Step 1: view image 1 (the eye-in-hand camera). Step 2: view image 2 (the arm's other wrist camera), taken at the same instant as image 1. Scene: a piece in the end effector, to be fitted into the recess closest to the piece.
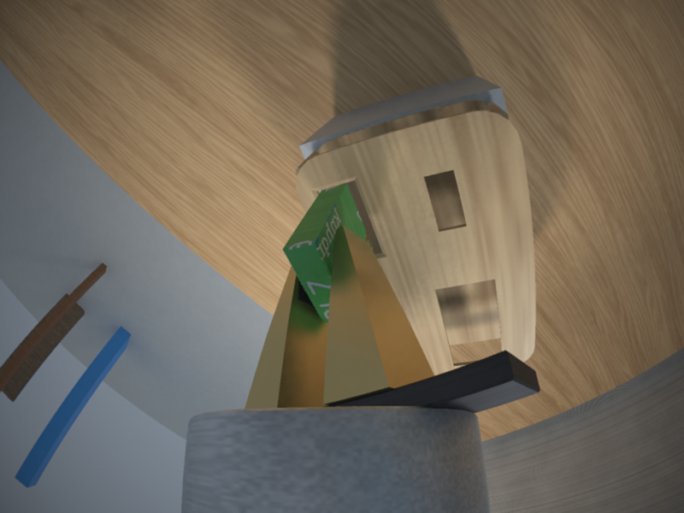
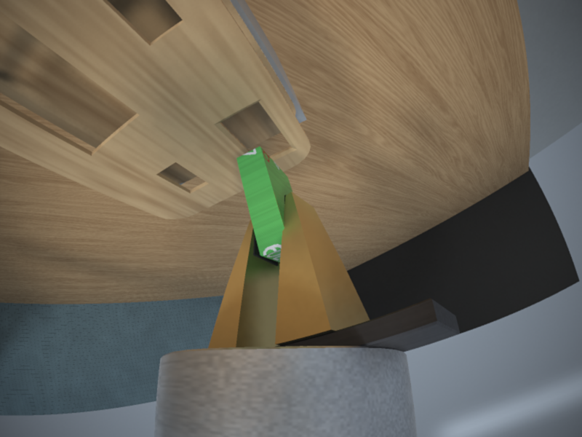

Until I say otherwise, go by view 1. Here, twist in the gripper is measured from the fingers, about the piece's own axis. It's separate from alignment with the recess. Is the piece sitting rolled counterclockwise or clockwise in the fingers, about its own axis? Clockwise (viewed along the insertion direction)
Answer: Clockwise

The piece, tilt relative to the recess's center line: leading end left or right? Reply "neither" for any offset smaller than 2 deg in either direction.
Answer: neither

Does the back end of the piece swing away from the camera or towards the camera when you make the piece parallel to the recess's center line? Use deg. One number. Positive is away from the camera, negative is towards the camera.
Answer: 0.0

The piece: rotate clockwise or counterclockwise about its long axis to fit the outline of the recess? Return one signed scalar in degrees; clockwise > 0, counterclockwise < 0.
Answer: 0.0

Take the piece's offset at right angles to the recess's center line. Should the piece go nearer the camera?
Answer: No
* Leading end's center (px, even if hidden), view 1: [348, 219]
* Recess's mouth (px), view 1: [350, 223]
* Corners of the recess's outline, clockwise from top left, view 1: [316, 192], [354, 181], [382, 254], [347, 260]
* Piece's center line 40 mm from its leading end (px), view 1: [324, 274]
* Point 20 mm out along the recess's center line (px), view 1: [341, 246]
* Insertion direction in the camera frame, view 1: [0.22, -0.57, 0.79]
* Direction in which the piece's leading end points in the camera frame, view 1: [0.22, -0.57, 0.79]
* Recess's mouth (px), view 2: [259, 137]
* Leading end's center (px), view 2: [264, 167]
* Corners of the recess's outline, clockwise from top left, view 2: [220, 124], [259, 103], [292, 149], [260, 164]
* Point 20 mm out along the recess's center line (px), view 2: [269, 170]
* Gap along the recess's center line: 11.7 mm
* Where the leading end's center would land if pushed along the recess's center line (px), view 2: [258, 149]
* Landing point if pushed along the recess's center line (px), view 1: [353, 208]
